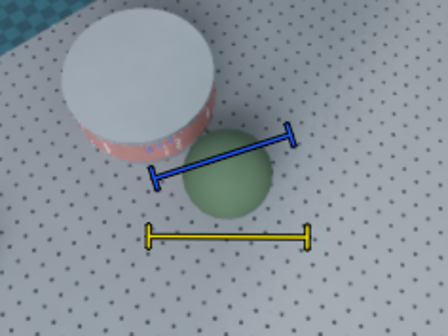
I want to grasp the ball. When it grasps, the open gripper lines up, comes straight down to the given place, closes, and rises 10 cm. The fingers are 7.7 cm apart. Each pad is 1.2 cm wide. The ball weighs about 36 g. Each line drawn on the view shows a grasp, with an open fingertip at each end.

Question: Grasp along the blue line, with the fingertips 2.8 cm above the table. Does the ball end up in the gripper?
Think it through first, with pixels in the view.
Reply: Open fingertips: (154, 178) and (290, 134)
Way in: clear.
The fingers overlap it by 2.0 cm from their tips.
Width at the pads: 4.5 cm
Once gripped, the pads press on it about 15° from head-on.
Weight: about 36 g
Center of mass: (227, 173), 0.9 cm horizontally from the middle of where it's gripped
The pads can hold that.
Answer: Yes.
